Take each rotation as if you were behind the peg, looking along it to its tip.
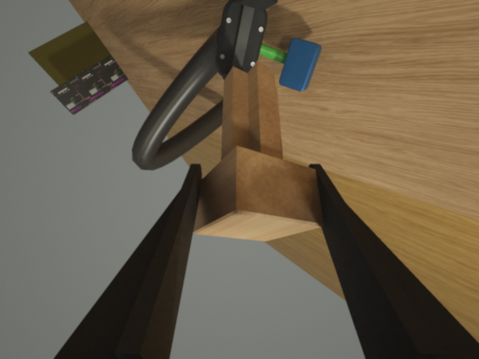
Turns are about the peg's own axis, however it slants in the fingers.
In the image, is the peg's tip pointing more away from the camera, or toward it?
Away

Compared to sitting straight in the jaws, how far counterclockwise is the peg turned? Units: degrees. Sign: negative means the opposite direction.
-30
